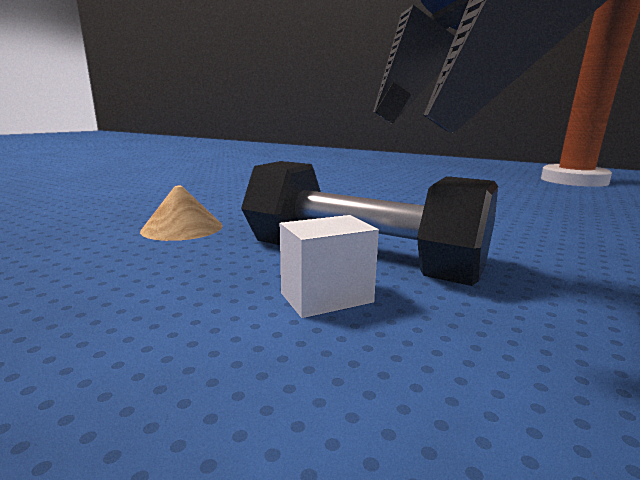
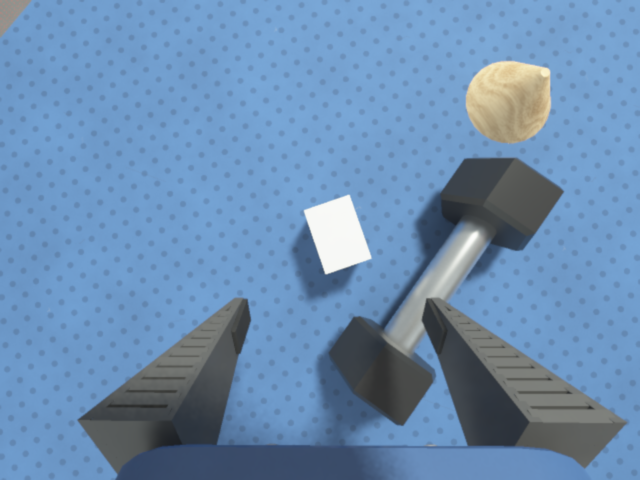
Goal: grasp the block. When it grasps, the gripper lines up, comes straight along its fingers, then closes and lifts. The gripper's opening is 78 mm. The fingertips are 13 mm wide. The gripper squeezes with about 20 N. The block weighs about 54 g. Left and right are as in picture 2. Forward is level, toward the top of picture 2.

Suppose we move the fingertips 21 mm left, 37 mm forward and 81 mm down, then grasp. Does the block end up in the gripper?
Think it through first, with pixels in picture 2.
Open fingertips: (251, 236) and (355, 236)
Their height above the table: 17 mm
Way in: a finger hits the block at (360, 261).
Answer: No

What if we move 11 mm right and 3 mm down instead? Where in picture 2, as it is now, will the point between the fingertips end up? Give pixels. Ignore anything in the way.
(360, 307)

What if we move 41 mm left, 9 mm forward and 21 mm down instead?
(256, 282)
